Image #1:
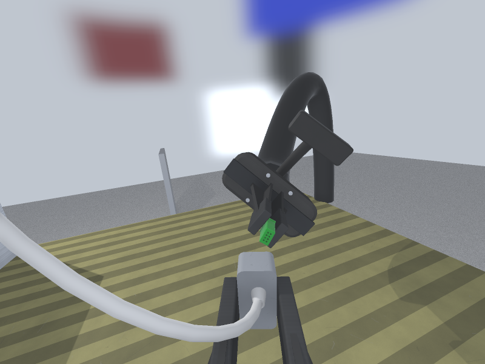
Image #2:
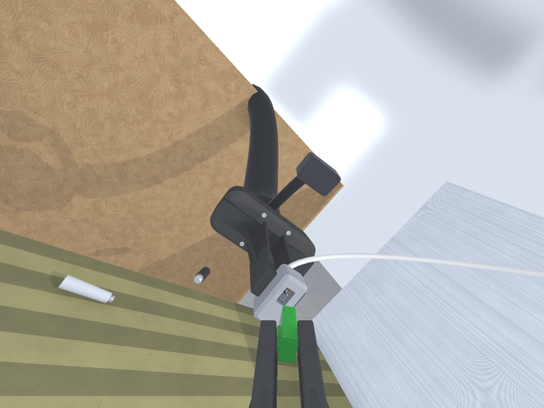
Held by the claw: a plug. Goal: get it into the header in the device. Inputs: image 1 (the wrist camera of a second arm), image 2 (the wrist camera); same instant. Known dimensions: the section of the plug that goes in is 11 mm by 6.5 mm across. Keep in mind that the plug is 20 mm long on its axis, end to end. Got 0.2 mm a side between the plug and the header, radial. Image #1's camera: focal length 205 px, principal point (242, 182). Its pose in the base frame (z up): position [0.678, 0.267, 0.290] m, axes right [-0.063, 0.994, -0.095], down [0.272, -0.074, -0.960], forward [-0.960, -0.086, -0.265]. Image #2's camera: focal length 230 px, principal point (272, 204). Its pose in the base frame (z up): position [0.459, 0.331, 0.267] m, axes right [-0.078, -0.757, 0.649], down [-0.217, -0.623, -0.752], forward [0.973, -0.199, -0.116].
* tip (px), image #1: (267, 237)
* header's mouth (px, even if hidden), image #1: (257, 269)
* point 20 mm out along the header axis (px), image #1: (256, 247)
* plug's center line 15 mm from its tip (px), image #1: (267, 228)
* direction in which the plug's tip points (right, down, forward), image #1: [-0.13, 0.16, -0.98]
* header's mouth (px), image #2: (285, 297)
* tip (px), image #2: (287, 315)
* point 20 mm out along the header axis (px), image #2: (292, 319)
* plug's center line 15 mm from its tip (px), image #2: (288, 340)
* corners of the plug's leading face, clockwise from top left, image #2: (282, 304), (296, 307), (291, 325), (279, 322)
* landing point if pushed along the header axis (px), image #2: (279, 286)
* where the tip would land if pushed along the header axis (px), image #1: (270, 263)

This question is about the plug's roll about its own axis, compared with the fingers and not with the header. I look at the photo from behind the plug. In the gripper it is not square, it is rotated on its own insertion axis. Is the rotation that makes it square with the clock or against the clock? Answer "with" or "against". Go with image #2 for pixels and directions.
against

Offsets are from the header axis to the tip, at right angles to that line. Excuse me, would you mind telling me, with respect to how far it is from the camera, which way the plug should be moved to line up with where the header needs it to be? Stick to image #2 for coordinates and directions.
Farther from the camera

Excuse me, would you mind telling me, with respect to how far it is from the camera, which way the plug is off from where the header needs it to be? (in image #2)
Too near the camera

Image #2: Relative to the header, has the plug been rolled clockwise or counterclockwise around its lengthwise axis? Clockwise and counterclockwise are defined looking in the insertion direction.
counterclockwise

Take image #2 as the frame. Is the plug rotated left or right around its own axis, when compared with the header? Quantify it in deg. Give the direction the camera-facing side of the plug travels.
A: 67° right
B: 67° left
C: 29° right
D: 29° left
D

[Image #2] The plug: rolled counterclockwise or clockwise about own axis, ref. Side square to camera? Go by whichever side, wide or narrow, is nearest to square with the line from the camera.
clockwise

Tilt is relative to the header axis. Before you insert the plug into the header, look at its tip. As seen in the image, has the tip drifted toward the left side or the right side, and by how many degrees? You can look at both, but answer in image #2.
The right side, 10 degrees

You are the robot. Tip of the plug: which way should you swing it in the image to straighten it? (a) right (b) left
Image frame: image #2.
b

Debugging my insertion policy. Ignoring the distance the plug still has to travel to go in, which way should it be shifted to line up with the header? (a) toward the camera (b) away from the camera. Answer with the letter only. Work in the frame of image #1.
b

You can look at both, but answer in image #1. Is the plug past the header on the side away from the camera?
No
